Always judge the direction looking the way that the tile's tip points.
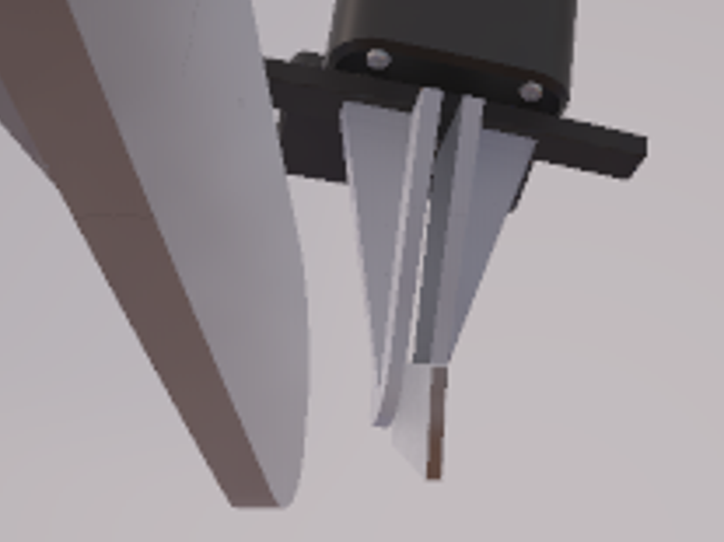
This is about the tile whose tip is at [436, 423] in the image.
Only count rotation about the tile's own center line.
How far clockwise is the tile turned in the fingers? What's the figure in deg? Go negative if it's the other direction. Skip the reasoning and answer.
7
